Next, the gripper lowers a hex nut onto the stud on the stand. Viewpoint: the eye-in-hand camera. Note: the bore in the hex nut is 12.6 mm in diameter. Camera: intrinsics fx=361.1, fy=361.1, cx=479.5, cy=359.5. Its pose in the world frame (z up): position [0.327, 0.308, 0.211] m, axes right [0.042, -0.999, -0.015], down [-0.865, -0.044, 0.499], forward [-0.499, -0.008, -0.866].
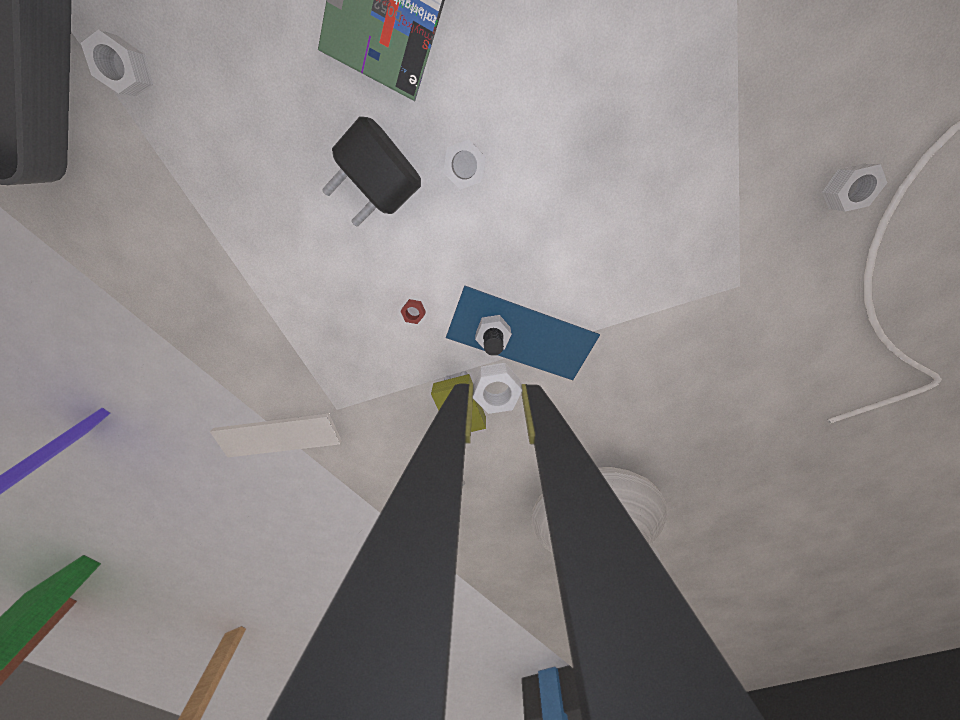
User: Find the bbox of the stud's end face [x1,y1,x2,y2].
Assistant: [483, 338, 503, 355]

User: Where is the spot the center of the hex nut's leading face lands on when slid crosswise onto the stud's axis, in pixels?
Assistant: (495, 391)

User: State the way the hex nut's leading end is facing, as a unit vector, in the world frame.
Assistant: [-0.07, 0.03, -1.00]

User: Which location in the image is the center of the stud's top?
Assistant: (493, 347)

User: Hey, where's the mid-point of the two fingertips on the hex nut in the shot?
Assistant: (497, 387)

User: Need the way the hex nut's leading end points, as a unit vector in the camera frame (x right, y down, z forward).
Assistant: [-0.02, -0.44, 0.90]

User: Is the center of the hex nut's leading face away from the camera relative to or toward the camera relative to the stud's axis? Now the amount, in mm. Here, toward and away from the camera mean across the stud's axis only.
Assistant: 5 mm toward

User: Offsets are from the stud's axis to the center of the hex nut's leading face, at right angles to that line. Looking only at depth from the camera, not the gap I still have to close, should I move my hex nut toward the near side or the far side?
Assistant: Toward the far side.

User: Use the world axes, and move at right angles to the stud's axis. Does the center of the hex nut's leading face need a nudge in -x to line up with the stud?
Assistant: yes

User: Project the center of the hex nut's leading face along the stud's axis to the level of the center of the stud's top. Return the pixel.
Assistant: (494, 339)

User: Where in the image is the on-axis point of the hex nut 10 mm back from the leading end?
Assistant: (497, 393)

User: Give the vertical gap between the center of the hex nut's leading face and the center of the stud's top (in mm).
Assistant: 44

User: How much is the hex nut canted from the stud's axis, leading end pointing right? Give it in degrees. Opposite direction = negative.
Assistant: -2

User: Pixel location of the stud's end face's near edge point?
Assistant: (493, 338)

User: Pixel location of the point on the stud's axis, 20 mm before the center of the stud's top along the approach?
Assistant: (494, 365)

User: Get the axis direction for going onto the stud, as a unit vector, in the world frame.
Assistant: [0.00, 0.00, -1.00]

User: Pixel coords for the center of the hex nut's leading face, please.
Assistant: (496, 382)

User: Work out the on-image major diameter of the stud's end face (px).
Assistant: 20

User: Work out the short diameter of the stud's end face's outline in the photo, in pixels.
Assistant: 17

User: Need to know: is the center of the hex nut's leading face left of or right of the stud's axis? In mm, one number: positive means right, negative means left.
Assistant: 0

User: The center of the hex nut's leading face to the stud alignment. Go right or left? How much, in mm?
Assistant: 0 mm
